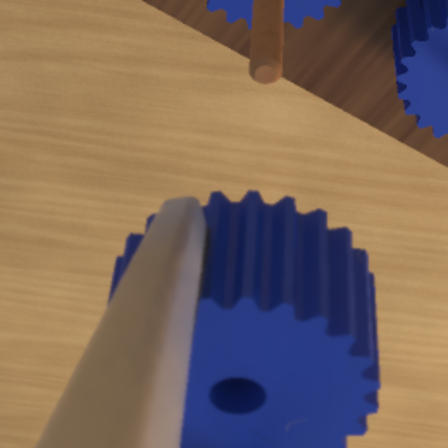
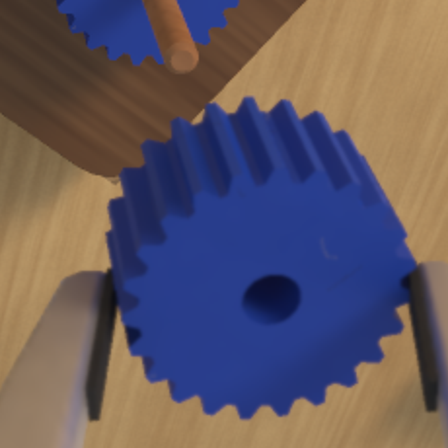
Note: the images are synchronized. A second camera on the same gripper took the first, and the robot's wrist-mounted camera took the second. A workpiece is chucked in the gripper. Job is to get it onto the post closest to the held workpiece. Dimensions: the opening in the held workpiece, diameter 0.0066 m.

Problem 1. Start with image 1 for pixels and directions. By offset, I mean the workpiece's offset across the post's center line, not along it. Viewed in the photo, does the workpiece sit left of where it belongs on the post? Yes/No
Yes
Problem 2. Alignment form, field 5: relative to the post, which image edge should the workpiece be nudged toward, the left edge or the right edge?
Right edge
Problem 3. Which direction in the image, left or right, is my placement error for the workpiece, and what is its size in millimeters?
Left, 1.5 mm
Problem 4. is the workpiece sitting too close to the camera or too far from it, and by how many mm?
too far from the camera, 0.8 mm
